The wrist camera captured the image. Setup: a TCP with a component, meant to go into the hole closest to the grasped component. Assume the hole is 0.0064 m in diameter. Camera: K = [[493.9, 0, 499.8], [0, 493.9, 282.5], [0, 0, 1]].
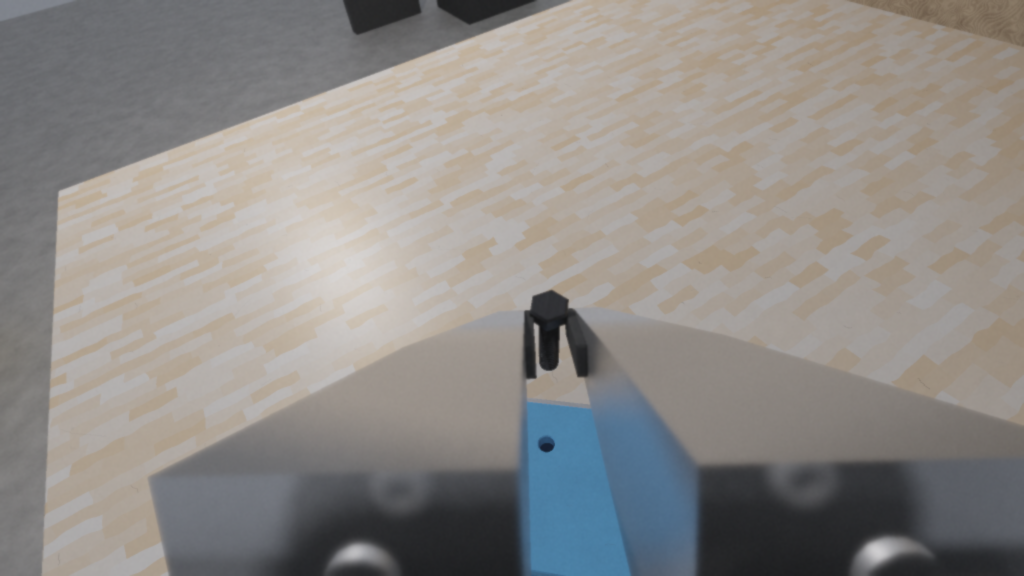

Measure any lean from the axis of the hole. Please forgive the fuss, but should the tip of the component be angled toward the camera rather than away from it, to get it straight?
Yes
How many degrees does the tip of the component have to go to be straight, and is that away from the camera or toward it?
3°, toward the camera
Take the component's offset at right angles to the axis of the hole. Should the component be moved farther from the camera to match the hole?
Yes
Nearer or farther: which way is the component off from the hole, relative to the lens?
Nearer
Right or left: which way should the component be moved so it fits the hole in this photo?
left
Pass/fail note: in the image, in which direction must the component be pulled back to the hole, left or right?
Left
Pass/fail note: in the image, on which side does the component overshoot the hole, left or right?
Right
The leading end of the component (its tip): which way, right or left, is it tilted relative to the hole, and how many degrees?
Left, 2°
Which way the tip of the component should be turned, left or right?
It should be turned to the right.
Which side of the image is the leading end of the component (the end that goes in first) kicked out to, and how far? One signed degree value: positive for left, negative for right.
2°
